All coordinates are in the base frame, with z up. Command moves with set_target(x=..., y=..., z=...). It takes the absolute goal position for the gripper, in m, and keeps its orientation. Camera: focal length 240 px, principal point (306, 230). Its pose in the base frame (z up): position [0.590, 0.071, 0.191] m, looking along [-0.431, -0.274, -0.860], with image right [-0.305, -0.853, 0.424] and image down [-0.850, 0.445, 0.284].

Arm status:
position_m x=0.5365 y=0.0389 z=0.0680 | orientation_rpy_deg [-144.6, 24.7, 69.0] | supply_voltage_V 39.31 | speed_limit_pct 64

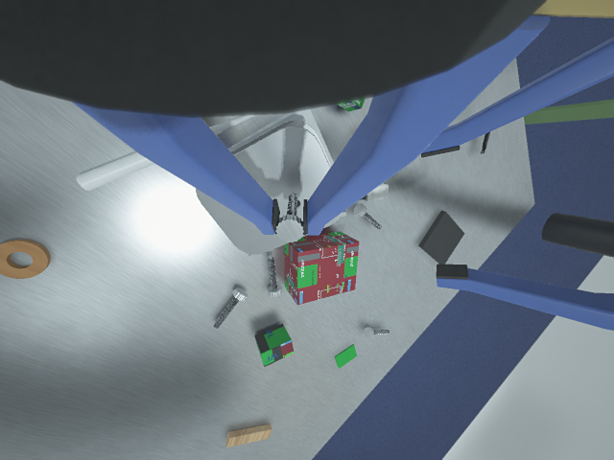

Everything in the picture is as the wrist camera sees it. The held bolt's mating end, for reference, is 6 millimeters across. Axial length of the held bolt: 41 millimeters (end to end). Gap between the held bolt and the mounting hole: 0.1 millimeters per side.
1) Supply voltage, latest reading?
39.31 V
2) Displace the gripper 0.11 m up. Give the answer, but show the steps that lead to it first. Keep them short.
Now at x=0.5365 y=0.0389 z=0.0680
Move by x=0.0000 y=0.0000 z=0.1100
x: 0.5365 + 0.0000 = 0.5365
y: 0.0389 + 0.0000 = 0.0389
z: 0.0680 + 0.1100 = 0.1780
Answer: set_target(x=0.5365, y=0.0389, z=0.1780)
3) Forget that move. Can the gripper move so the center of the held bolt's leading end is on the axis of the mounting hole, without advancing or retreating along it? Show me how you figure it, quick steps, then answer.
Now at x=0.5365 y=0.0389 z=0.0680
Move by x=-0.0111 y=0.0020 z=-0.0020
x: 0.5365 - 0.0111 = 0.5254
y: 0.0389 + 0.0020 = 0.0409
z: 0.0680 - 0.0020 = 0.0660
Answer: set_target(x=0.5254, y=0.0409, z=0.0660)
